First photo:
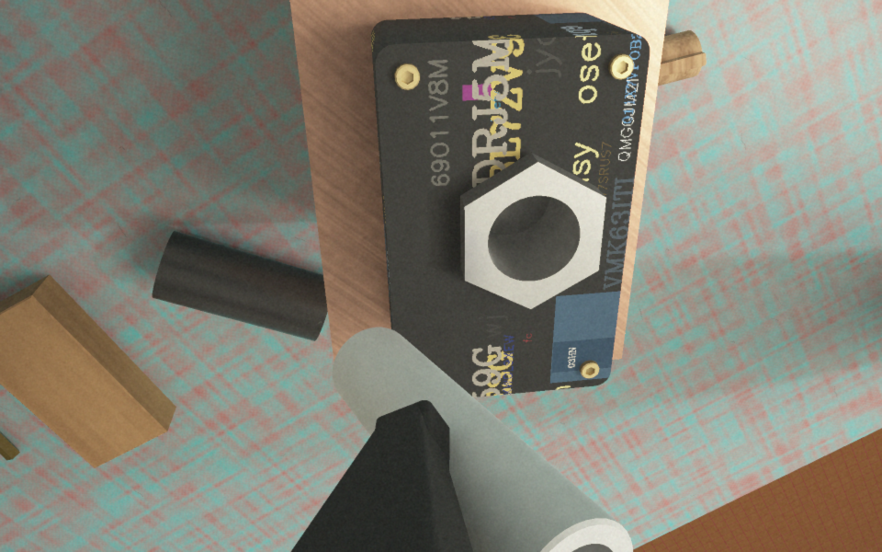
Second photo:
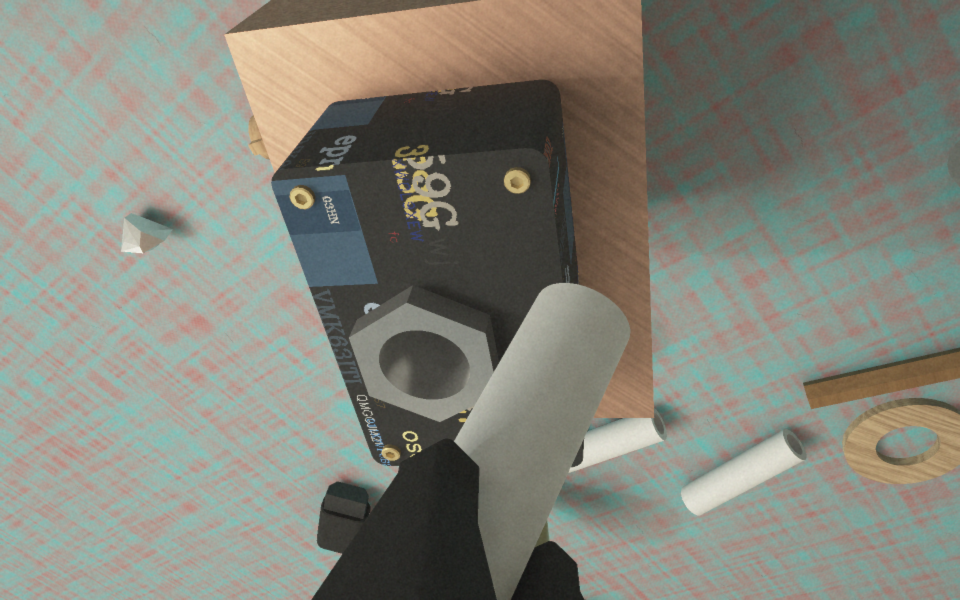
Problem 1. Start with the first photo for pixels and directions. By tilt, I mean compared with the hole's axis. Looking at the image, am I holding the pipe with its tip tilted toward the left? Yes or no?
Yes
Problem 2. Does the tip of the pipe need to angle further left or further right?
Further right
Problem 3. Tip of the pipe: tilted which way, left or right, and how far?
22° to the left
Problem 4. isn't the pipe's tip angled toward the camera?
no
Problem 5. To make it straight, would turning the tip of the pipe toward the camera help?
Yes
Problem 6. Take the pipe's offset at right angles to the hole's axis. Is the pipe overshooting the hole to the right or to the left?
left
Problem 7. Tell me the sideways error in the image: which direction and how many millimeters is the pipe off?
Left, 37 mm
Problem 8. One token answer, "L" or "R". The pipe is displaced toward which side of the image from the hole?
L
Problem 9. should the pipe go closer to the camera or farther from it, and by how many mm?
closer to the camera, 12 mm
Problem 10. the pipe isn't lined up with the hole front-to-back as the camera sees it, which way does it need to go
forward, toward the camera
